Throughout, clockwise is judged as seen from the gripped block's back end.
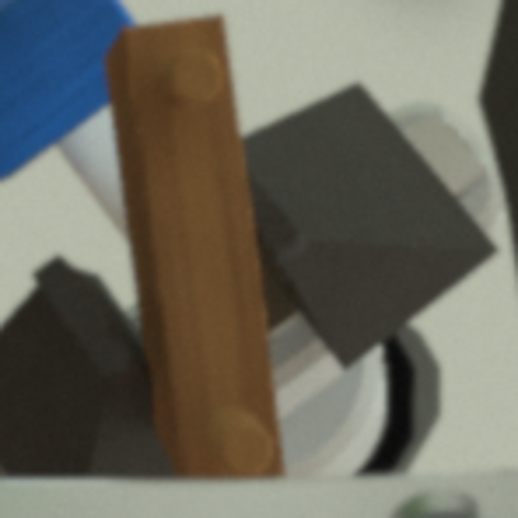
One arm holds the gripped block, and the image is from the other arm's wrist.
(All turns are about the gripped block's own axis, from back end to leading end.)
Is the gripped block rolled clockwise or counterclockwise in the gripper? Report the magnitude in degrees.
Counterclockwise, 29°

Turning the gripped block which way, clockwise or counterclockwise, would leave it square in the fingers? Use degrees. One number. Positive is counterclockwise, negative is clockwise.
-29
